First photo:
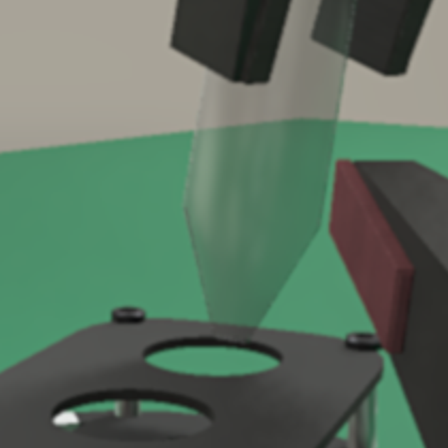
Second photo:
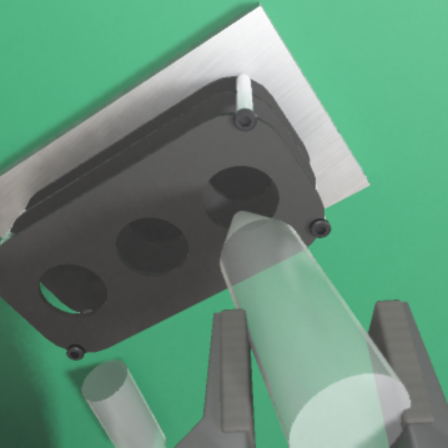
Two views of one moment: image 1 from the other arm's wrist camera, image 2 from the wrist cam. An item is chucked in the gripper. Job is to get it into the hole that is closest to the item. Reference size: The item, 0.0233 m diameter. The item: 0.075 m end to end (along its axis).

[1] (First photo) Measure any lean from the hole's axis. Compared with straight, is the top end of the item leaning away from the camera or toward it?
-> Away

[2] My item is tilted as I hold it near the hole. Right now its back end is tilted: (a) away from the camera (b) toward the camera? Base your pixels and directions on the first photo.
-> a

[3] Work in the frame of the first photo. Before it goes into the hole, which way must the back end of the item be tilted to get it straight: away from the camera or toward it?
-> The back end must be tilted 12° toward the camera.

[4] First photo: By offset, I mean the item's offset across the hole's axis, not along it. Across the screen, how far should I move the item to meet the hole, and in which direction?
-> 3 mm to the left

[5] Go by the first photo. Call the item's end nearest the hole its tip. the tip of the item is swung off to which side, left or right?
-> left

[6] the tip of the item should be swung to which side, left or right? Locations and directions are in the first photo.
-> right

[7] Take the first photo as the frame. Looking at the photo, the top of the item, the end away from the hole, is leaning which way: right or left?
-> right

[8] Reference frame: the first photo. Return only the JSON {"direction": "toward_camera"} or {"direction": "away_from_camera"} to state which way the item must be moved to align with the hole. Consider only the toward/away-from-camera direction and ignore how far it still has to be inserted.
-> {"direction": "away_from_camera"}

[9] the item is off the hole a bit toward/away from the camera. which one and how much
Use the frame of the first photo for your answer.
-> toward, 4 mm
